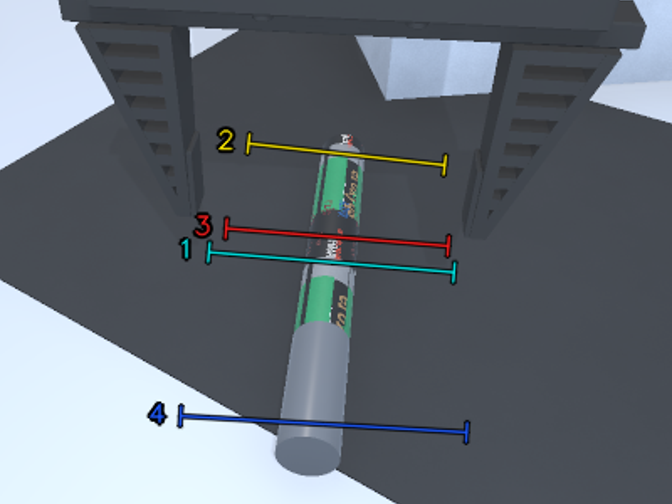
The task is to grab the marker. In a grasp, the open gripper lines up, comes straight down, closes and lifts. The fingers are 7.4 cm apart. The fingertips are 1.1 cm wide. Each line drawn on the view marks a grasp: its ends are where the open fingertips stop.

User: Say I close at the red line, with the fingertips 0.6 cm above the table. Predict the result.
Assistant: It's held firmly, and lifts cleanly.
